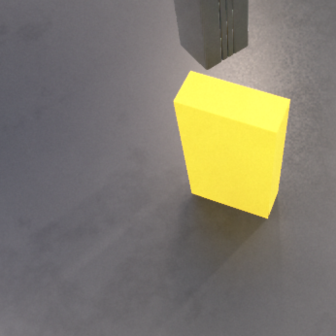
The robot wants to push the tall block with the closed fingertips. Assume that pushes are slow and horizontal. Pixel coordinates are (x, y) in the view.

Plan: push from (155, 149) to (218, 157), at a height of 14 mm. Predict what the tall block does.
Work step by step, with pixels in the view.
In the view, it goes mostly right.
The center of mass is at (233, 153). Projected to the push's height, it's at (234, 177).
The push's line passes above the center of mass.
Pushing right, above the center of mass, turns it clockwise.
Answer: It slides, and turns clockwise by about 35° (seen from above).
